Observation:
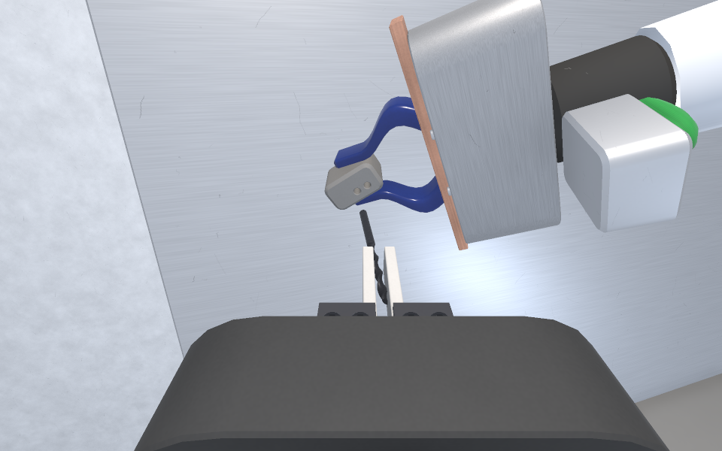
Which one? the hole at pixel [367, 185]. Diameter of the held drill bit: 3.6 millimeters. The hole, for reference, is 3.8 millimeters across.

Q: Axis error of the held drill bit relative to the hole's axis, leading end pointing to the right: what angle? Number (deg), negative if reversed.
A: -7
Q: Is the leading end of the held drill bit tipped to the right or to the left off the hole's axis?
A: Left
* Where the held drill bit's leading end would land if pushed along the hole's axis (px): (362, 185)
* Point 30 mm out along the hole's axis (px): (368, 213)
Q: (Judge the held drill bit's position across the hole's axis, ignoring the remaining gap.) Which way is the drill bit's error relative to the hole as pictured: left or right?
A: Left
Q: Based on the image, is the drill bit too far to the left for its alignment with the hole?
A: Yes
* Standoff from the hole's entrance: 29.2 mm
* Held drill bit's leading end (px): (363, 212)
